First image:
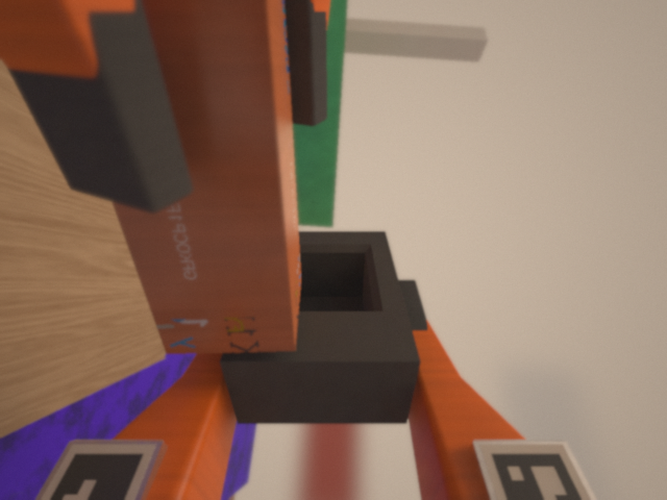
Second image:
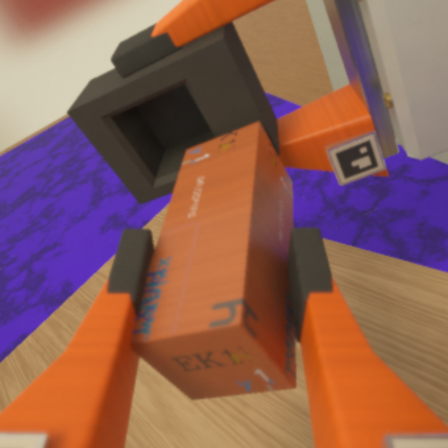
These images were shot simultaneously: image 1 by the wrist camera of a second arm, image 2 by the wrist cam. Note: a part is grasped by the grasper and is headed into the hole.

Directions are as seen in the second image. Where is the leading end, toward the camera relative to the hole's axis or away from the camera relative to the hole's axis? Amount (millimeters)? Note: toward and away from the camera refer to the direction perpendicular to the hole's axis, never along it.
4.4 mm away
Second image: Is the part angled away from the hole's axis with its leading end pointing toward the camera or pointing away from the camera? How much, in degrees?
2.0 deg toward
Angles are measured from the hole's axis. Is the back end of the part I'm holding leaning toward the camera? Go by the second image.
No.
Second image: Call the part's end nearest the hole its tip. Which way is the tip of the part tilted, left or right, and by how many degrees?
Right, 2.8 degrees
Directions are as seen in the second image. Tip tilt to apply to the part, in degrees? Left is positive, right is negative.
+2.8°
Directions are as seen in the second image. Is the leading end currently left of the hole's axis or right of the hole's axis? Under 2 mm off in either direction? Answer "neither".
Right
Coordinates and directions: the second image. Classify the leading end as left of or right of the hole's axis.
Right
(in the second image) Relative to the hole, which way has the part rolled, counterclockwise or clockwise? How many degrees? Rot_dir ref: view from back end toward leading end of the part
2.2 deg counterclockwise
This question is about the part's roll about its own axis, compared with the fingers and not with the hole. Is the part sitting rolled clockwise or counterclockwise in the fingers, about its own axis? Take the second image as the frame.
Counterclockwise
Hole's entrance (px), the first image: (321, 273)
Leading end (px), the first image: (244, 311)
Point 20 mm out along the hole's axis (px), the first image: (320, 211)
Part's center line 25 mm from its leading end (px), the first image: (227, 217)
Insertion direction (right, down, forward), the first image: [0.00, 0.84, 0.54]
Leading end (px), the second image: (240, 166)
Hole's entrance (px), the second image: (168, 139)
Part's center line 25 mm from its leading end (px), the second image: (233, 218)
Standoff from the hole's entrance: 1.7 mm
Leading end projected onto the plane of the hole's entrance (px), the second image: (240, 163)
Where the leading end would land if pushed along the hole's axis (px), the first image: (245, 316)
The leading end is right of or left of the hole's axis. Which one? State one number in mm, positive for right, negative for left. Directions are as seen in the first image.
-21.3
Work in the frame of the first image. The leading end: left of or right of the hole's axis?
Left
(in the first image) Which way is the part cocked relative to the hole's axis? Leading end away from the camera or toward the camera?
Toward
